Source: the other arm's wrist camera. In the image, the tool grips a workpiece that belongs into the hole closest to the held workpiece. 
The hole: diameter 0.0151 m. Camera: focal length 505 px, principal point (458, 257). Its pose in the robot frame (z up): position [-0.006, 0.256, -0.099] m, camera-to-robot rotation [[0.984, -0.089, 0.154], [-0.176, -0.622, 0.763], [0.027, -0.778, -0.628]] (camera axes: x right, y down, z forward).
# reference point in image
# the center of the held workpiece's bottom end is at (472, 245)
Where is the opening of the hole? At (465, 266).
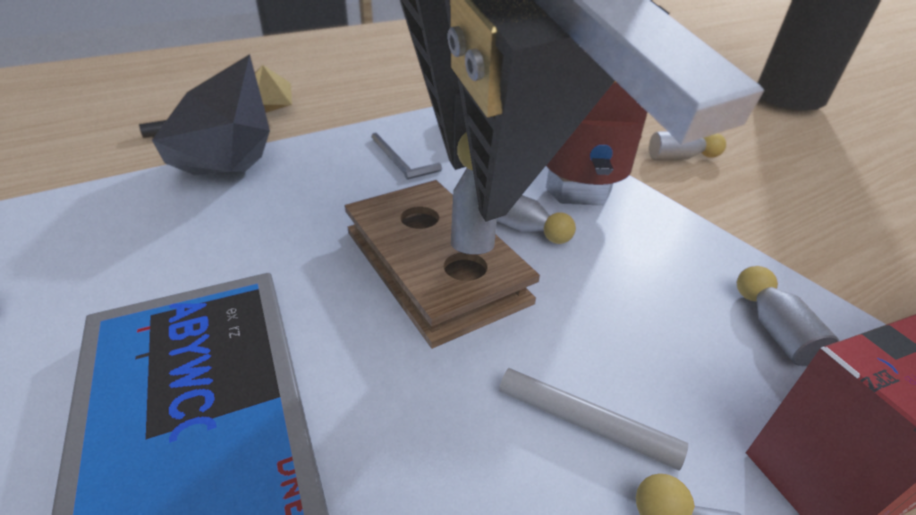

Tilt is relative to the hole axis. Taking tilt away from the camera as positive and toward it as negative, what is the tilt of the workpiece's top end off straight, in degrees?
+11°
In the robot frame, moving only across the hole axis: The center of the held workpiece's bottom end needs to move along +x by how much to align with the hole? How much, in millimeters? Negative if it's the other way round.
-1.5
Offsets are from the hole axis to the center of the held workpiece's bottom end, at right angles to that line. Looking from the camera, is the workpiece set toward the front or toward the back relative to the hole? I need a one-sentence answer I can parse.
It is set toward the front.
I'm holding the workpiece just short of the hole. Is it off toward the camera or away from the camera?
It's off toward the camera.
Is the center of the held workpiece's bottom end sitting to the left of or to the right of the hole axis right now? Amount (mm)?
1.9 mm right
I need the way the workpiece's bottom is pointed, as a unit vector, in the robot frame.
[-0.06, -0.19, -0.98]
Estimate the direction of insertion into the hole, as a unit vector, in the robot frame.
[0.00, 0.00, -1.00]
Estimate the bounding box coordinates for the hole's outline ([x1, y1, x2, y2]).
[443, 252, 487, 280]
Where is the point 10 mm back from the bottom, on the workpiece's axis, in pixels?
(474, 217)
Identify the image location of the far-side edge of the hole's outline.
(466, 252)
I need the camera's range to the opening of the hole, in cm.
17.2 cm
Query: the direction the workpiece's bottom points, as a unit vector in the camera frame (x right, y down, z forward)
[-0.05, 0.89, 0.46]
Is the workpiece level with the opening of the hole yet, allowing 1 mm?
no
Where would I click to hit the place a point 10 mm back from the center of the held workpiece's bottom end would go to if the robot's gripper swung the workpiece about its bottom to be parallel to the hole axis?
(473, 220)
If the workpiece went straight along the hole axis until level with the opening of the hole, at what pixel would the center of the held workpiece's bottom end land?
(470, 269)
